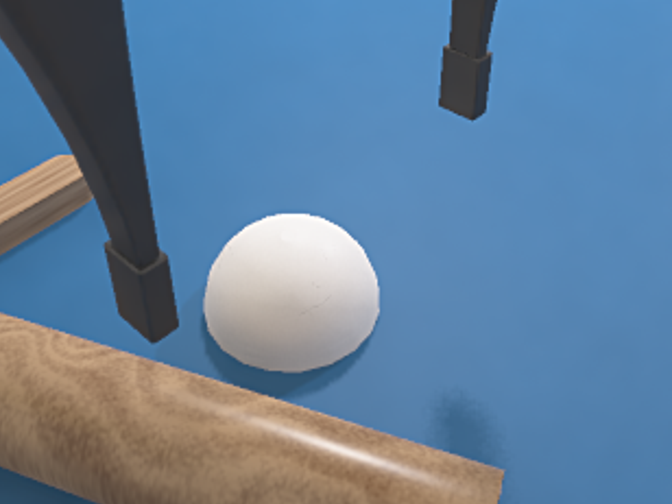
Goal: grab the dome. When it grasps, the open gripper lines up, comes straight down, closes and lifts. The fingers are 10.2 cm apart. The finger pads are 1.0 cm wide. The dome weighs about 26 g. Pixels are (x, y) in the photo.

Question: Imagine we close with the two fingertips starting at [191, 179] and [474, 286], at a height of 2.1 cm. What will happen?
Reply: It slips out of the fingers as they lift.
